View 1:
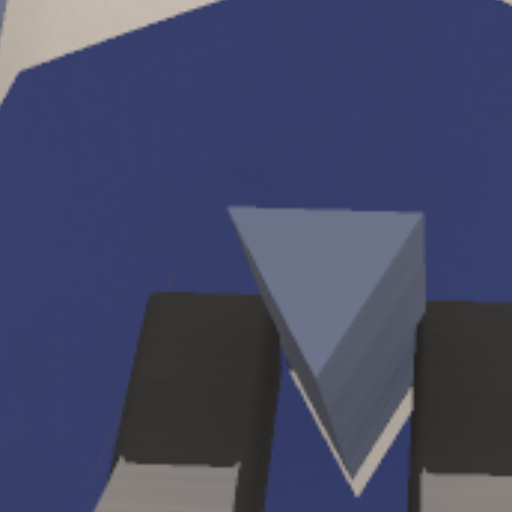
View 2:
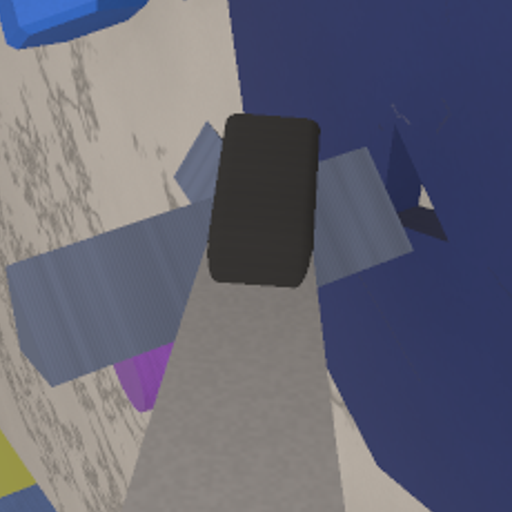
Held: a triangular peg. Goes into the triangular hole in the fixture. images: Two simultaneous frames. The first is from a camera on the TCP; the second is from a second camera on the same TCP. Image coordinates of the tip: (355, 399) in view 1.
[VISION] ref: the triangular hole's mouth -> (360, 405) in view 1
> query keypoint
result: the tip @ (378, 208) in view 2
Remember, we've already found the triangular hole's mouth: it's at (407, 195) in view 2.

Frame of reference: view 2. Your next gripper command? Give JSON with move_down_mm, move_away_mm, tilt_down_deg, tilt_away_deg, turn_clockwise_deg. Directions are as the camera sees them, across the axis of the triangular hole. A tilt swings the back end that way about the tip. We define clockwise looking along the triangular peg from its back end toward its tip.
{"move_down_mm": -0.3, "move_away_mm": 0.0, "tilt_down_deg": 0, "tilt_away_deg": 0, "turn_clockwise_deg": 0}
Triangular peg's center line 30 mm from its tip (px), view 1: (330, 300)
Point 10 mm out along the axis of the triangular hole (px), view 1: (354, 379)
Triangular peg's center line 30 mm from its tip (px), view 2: (101, 307)
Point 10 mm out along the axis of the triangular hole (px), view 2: (322, 224)
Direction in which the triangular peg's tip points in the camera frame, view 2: [0.80, -0.29, 0.53]
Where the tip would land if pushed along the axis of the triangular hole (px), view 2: (408, 198)
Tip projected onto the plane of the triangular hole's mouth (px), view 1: (357, 408)
